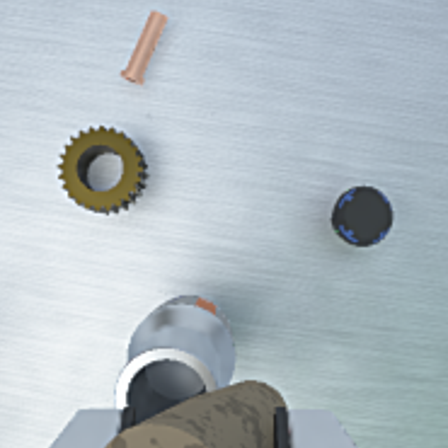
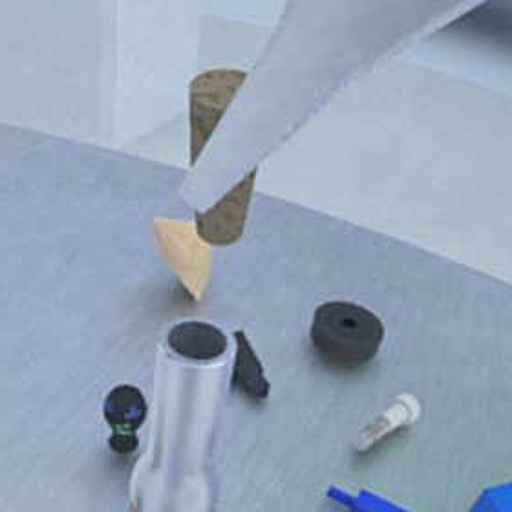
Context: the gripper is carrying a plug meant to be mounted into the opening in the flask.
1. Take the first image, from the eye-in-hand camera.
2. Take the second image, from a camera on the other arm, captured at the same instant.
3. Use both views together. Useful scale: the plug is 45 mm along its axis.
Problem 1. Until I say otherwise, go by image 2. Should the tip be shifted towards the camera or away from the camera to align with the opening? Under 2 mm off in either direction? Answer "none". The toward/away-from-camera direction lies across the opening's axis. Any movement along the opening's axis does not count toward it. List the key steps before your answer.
Tip at (219, 228), opening at (197, 340)
Gap along the axis ≈ 26.0 mm
Pushed straight in, it lands at (208, 306)
Its miss has a component of 35.0 px away from the camera
Scale that way ≈ 2.15 px/mm
Offset = 35.0 / 2.15 = 16.3 mm
Answer: Towards
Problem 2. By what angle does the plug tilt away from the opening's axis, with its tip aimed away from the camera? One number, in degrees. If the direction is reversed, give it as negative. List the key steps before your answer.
If it were straight, the plug would be seen about 61° from end-on
It's seen about 45° from end-on
Its back end leans 61 - 45 = 16° towards the camera, so its tip points away from the camera
Answer: 16
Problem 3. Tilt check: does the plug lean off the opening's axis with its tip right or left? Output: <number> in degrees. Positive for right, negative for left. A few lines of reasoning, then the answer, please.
Tip at (219, 228)
30 mm back along its center line: (225, 140)
If it were straight, that would be at (232, 124)
The difference has a component of 5.3 px left
At about 4.16 px/mm, that's 5.3 / 4.16 = 1.3 mm
Its back end leans asin(1.3 / 30) = 2° that way, so its tip points right
Answer: 2
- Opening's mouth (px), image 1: (166, 398)
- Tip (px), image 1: (252, 416)
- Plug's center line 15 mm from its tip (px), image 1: (228, 436)
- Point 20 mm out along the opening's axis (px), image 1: (159, 418)
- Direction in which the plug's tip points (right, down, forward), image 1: [0.28, 0.14, 0.95]
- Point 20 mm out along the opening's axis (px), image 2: (205, 279)
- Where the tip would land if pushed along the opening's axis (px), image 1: (246, 390)
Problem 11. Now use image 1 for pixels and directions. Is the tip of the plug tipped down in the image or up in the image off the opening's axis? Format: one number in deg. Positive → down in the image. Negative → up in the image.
-1
